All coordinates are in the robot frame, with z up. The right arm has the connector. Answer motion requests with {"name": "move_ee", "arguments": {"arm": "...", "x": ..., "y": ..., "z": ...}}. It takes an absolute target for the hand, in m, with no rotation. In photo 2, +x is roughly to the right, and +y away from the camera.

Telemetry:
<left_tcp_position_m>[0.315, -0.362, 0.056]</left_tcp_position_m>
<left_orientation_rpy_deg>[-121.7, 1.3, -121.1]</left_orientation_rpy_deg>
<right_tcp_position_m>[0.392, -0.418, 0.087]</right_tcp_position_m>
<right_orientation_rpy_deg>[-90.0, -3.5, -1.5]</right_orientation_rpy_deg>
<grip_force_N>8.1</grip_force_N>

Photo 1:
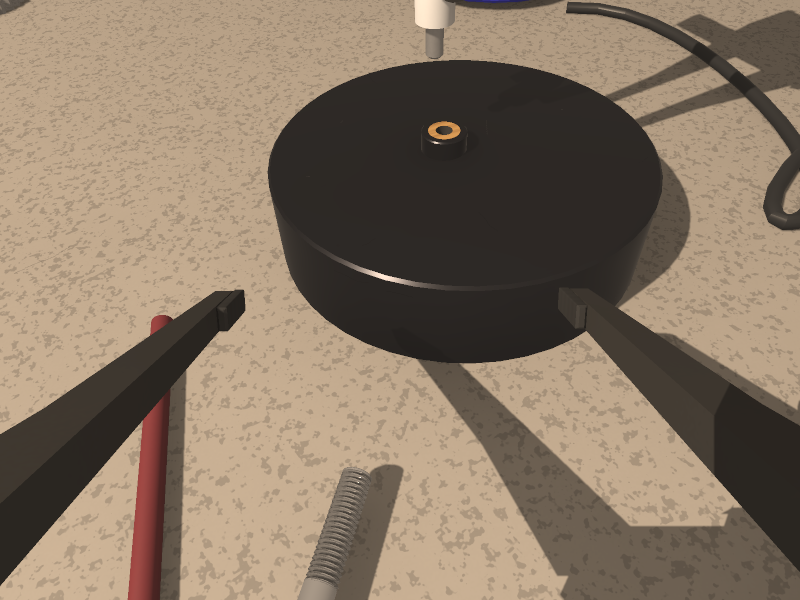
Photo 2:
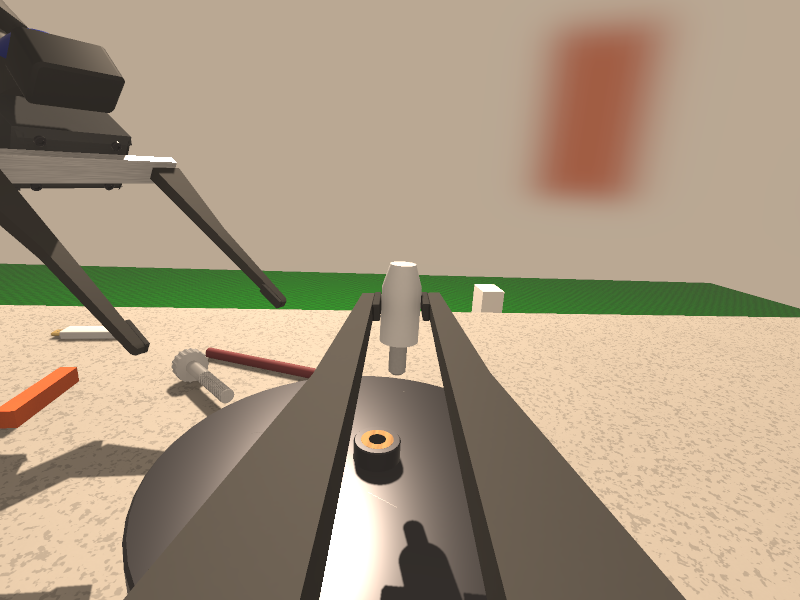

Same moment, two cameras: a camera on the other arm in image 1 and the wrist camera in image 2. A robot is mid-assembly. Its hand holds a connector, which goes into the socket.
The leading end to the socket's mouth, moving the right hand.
{"name": "move_ee", "arguments": {"arm": "right", "x": 0.387, "y": -0.419, "z": 0.063}}
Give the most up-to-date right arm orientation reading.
[-90.0, -3.5, -1.5]
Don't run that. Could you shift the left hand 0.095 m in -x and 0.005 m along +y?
{"name": "move_ee", "arguments": {"arm": "left", "x": 0.220, "y": -0.357, "z": 0.056}}
